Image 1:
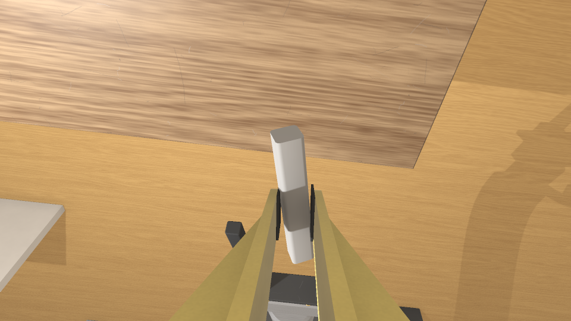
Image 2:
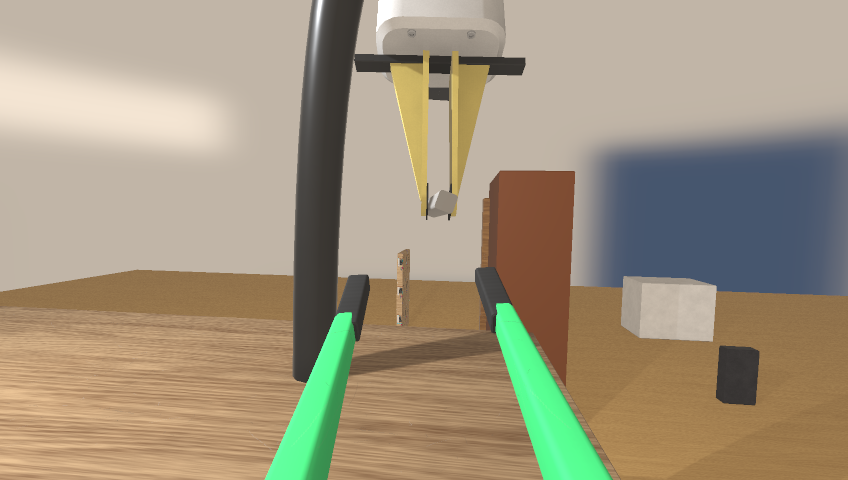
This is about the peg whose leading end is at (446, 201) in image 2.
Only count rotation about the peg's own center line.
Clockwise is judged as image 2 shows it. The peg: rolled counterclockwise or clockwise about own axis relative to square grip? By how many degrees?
Clockwise, 19°
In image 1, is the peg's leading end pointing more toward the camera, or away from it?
Away
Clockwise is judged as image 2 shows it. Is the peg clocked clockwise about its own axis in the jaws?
Yes
